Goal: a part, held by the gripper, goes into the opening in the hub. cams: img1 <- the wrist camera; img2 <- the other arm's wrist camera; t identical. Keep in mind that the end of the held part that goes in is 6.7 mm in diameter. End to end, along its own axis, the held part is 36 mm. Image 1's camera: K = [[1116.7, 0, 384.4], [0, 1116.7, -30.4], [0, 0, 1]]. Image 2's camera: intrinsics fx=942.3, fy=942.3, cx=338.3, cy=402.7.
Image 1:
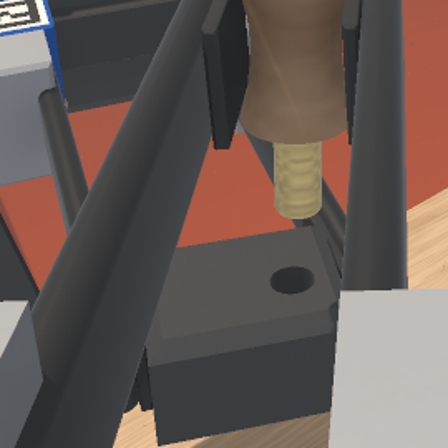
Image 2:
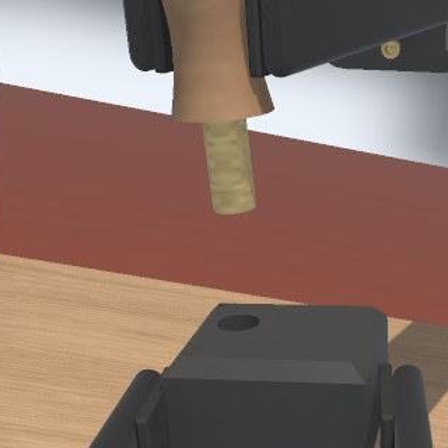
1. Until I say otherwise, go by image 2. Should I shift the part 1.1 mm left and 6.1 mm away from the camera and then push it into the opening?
Not yet. That move goes the wrong way. Shift the part 1.1 mm left and 6.1 mm toward the camera. Then push it straight in.
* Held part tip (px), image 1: x=298, y=206
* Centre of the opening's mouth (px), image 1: x=292, y=280
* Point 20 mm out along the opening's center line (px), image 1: x=285, y=164
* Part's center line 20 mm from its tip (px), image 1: x=296, y=79
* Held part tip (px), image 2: x=234, y=208
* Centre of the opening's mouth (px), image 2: x=238, y=322
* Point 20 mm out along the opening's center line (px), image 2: x=226, y=197
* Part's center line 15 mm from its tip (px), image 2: x=222, y=109
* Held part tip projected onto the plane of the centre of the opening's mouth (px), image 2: x=244, y=308
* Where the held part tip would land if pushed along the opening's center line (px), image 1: x=303, y=303
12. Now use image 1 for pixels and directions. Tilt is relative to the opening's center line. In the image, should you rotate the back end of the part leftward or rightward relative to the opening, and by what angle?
Leftward, 2°
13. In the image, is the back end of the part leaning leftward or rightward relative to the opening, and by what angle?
Rightward, 2°
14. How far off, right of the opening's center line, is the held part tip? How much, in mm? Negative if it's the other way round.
1.5
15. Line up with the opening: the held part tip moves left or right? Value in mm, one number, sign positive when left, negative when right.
1.5
